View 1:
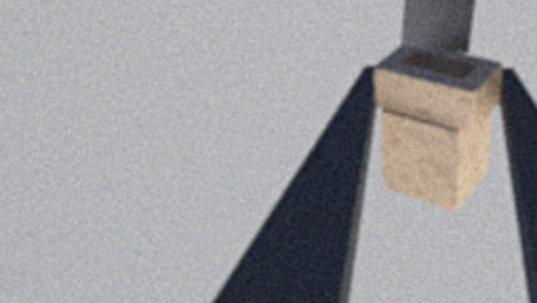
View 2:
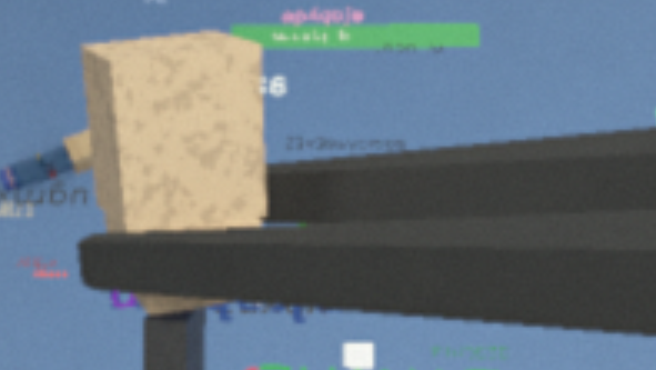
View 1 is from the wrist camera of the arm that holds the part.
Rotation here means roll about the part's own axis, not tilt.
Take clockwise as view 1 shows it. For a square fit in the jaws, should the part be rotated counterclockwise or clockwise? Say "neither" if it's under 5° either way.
counterclockwise
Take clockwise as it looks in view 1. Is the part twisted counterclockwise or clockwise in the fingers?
clockwise
